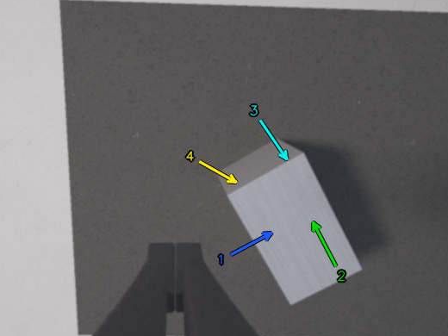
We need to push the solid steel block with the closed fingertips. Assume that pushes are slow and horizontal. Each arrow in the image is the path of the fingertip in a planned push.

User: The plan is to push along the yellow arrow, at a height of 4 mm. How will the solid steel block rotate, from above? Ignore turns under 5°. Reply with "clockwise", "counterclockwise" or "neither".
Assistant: neither
